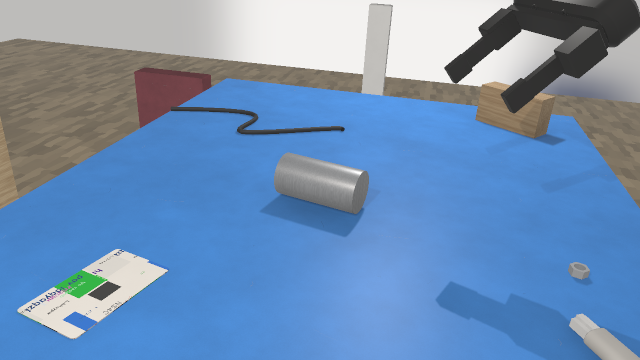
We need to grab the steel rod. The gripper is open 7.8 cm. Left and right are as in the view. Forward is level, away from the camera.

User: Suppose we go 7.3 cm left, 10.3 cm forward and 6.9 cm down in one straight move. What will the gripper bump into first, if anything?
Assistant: Nothing
